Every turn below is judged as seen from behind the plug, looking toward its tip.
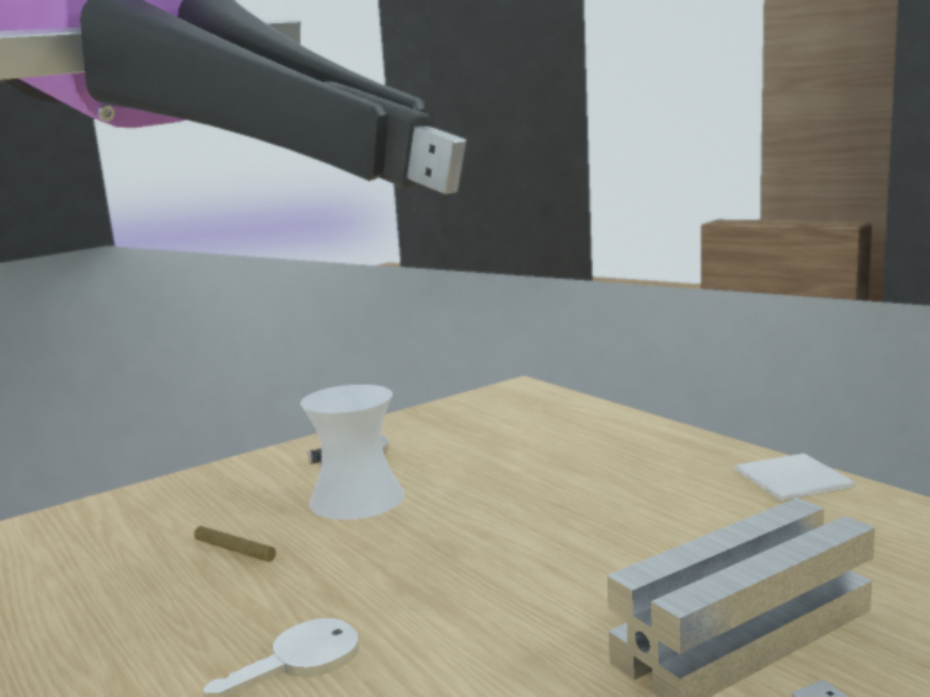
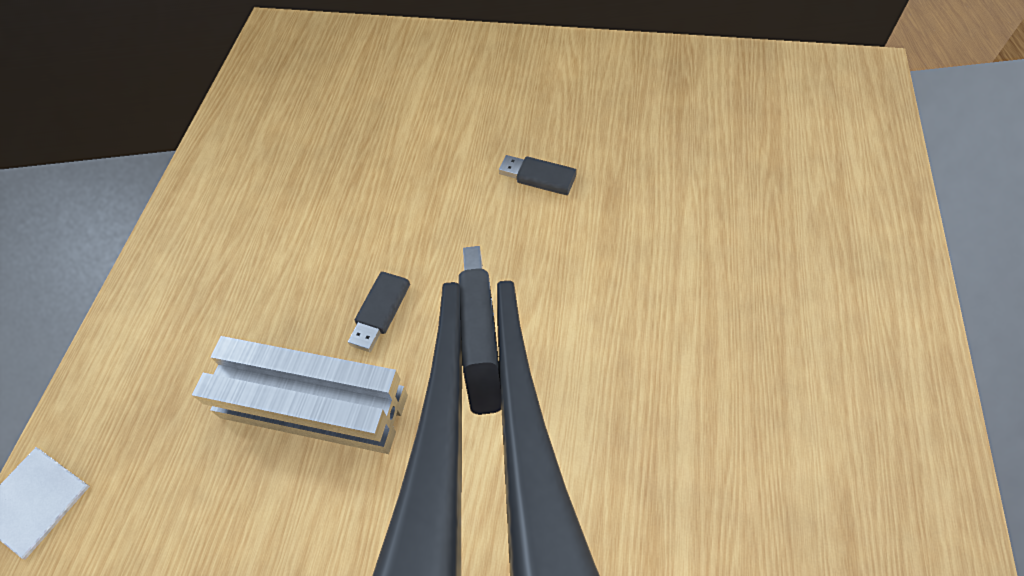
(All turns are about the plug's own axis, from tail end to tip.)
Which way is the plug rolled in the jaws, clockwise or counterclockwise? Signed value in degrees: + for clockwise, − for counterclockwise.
-5

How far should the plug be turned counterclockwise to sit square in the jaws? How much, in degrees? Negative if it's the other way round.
-5
